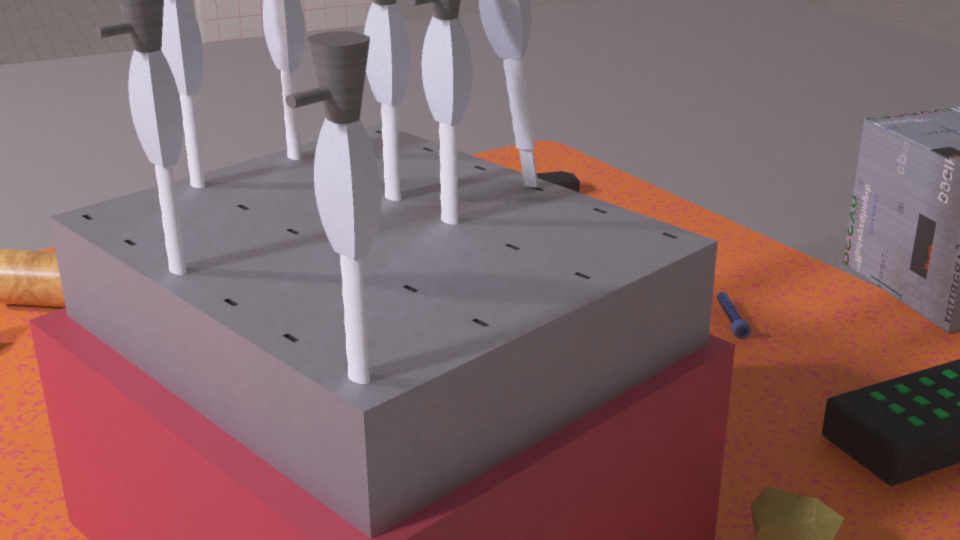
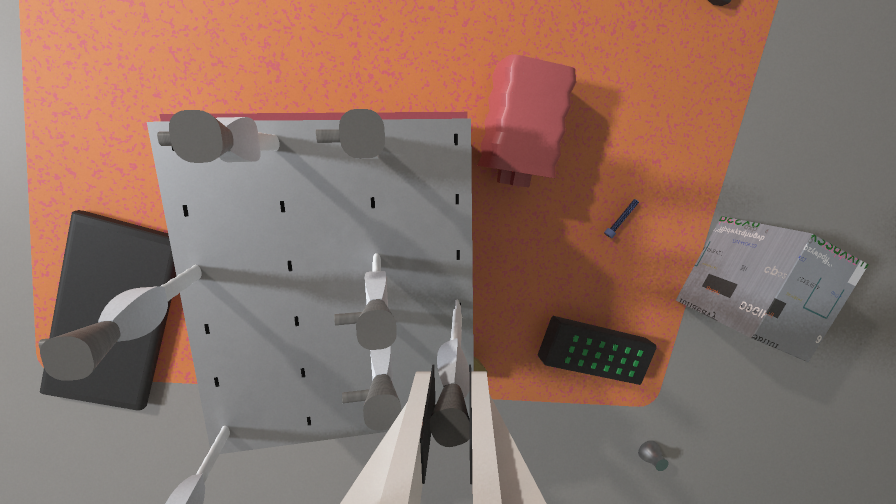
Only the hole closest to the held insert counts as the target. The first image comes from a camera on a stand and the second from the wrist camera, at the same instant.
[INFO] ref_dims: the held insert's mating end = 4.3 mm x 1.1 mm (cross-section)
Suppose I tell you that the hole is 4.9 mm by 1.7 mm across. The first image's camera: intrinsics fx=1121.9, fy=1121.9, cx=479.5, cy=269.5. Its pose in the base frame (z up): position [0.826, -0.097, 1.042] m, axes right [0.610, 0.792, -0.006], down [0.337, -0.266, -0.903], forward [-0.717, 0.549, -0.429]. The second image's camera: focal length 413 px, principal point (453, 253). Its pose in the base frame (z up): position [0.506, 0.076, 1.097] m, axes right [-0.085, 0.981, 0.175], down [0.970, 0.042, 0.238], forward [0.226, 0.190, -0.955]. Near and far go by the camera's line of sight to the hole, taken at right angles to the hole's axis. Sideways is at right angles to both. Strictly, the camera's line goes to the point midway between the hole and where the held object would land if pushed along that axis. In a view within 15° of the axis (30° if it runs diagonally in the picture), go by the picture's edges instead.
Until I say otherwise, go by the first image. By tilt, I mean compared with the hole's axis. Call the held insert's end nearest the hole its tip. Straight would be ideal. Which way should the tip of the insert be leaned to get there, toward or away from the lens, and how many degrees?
Toward the lens, 9°

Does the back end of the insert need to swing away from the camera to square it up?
Yes

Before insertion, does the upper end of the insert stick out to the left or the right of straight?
left

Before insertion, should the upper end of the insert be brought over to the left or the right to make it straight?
right

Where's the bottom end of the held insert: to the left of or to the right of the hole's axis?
left

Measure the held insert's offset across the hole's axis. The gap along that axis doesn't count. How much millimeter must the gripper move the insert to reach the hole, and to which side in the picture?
1.9 mm to the right

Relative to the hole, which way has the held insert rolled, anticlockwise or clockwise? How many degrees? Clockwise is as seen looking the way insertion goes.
anticlockwise, 21°

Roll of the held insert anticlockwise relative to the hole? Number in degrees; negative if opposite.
21

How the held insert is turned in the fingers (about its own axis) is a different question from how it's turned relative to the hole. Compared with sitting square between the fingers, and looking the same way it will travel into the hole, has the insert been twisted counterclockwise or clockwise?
counterclockwise

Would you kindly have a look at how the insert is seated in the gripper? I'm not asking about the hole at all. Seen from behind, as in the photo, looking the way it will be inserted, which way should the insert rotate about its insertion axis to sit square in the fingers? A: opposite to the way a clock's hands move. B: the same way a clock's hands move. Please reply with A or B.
B

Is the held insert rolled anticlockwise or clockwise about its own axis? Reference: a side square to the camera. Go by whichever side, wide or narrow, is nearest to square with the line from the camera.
clockwise
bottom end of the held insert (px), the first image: (531, 186)
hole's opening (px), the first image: (537, 188)
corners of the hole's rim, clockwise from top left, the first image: (530, 187), (533, 185), (544, 189), (541, 191)
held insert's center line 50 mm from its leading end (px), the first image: (509, 38)
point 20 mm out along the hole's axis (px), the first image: (538, 127)
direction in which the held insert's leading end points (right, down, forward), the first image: [0.15, 0.82, 0.56]
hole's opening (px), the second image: (459, 307)
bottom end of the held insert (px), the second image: (458, 303)
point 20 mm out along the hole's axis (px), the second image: (468, 323)
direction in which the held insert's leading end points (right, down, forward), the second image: [0.04, -0.25, 0.97]
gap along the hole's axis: 0.4 mm
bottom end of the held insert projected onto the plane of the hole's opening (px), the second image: (458, 303)
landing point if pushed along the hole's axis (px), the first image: (531, 187)
